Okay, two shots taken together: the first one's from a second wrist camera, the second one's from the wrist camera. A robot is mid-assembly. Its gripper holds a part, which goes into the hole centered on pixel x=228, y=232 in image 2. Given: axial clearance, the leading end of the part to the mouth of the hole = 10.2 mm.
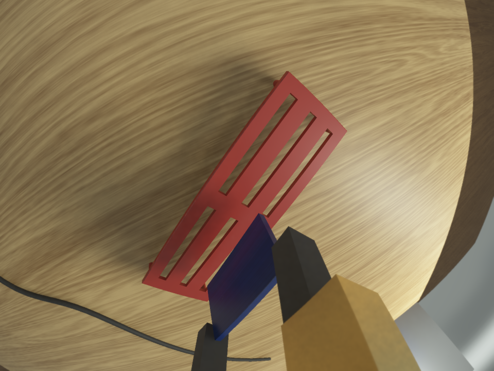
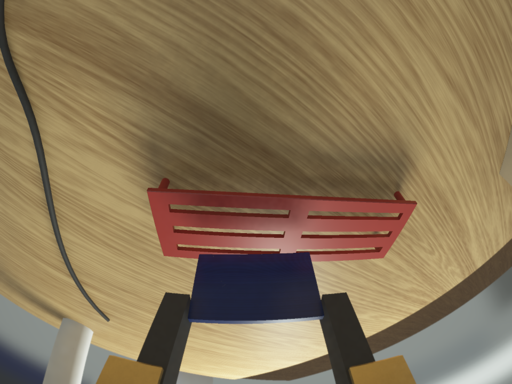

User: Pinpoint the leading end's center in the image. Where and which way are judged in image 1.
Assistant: (232, 254)
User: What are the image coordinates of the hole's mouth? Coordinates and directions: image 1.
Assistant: (205, 256)
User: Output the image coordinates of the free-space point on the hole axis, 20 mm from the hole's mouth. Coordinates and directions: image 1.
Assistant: (211, 278)
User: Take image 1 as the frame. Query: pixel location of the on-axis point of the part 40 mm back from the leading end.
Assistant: (247, 307)
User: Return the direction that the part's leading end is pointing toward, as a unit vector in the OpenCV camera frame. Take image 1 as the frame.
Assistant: [-0.22, -0.42, 0.88]
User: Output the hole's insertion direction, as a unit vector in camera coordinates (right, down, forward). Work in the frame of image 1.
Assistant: [-0.29, -0.44, 0.85]
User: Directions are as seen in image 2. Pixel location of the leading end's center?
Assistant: (254, 256)
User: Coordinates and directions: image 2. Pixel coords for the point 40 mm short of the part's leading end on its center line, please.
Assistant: (256, 318)
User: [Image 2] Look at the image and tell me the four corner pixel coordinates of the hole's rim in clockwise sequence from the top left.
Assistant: (172, 225), (285, 231), (283, 237), (173, 232)
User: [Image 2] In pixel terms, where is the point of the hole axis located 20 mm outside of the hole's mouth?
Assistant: (226, 260)
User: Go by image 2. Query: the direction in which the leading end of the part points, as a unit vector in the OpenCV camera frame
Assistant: [-0.02, -0.54, 0.84]
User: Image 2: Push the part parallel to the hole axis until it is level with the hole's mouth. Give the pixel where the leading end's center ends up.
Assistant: (253, 242)
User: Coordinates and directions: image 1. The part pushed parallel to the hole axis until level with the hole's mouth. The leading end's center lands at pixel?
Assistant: (228, 243)
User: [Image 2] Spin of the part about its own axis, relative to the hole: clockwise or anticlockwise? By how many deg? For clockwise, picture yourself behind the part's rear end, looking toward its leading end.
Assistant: anticlockwise, 5 degrees
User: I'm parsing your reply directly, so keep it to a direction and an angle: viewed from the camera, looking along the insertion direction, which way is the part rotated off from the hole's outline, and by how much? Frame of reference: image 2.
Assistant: counterclockwise 5°
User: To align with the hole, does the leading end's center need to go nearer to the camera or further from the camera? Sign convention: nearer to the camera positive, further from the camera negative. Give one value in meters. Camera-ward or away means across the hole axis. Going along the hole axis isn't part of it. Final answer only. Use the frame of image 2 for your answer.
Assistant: 0.0087
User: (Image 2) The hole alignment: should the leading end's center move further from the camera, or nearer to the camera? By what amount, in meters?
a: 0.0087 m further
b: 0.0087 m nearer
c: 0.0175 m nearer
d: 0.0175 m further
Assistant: b
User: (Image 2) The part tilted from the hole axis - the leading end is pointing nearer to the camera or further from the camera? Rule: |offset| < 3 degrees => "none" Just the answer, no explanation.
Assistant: further
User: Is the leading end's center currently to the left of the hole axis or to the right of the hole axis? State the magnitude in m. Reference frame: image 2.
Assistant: right, 0.0150 m
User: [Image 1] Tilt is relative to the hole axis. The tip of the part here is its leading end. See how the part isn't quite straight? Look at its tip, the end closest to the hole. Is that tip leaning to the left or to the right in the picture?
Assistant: Right
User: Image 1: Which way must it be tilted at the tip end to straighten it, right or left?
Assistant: left
